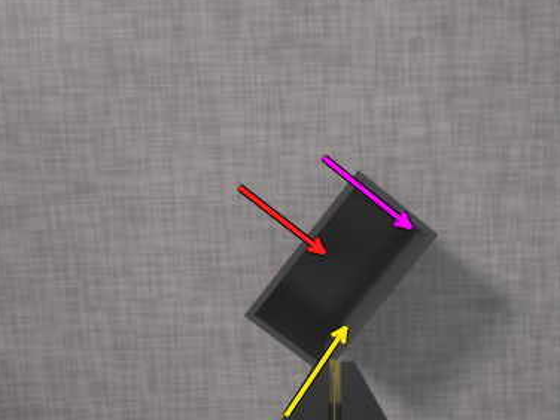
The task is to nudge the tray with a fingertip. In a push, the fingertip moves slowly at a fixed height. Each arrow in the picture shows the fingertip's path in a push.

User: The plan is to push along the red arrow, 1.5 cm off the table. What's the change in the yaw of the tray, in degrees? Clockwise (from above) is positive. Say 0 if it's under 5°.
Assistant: 0
